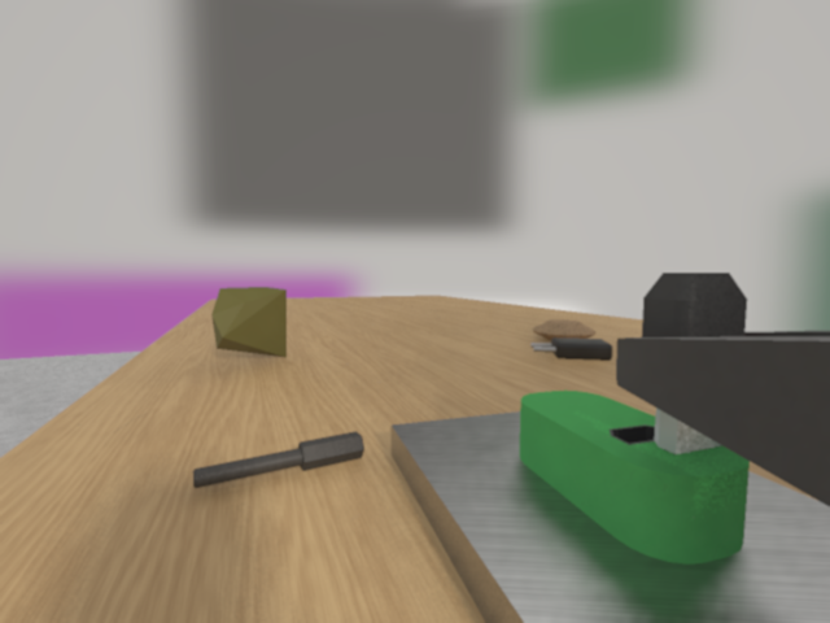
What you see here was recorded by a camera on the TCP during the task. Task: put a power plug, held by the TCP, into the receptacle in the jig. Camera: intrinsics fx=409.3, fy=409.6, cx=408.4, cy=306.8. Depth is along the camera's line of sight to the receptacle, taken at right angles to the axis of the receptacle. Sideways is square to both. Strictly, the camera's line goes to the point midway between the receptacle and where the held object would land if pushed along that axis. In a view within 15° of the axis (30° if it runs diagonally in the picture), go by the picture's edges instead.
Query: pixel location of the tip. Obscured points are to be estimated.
(685, 444)

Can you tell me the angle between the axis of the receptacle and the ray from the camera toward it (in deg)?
71 degrees

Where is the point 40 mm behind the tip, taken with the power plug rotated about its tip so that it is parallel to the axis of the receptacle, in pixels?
(695, 277)

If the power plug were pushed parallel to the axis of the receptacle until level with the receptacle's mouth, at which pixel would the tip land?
(685, 444)

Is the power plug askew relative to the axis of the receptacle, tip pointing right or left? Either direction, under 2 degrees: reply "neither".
neither

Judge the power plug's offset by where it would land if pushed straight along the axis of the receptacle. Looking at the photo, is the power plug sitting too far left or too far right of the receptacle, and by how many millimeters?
Too far right, 9.2 mm

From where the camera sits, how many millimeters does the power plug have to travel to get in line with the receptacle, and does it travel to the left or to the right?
9.2 mm, to the left

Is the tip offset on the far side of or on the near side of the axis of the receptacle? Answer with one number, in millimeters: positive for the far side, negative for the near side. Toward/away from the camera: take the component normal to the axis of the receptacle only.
-2.2

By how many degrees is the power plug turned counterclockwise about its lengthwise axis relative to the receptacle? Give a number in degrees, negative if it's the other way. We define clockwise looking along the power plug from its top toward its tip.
2
